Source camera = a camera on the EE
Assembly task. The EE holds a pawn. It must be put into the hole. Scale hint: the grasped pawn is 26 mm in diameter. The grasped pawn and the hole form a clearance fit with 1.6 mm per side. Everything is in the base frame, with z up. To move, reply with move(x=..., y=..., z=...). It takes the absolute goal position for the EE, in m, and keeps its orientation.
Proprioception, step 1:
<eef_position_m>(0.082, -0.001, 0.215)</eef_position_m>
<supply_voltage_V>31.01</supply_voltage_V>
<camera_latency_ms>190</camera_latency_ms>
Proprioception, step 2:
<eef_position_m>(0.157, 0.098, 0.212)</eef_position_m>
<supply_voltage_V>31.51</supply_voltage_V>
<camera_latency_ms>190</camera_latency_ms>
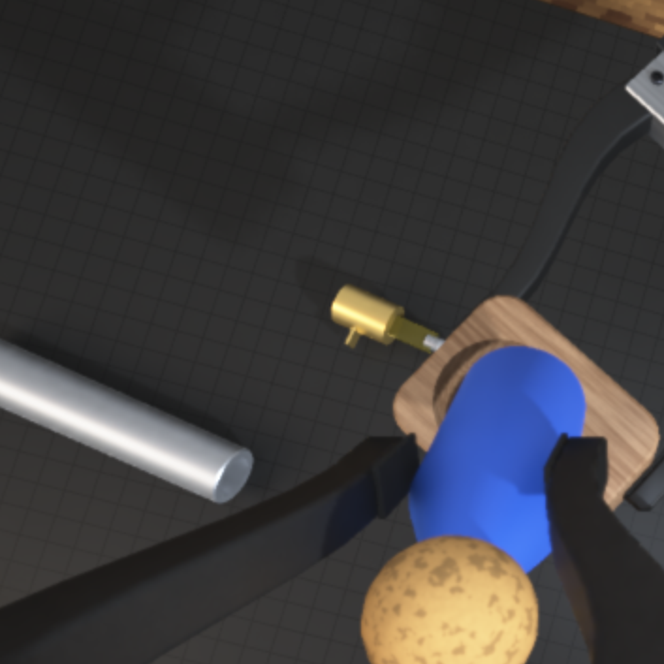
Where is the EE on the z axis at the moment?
0.212 m

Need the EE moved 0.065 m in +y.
move(x=0.157, y=0.163, z=0.212)
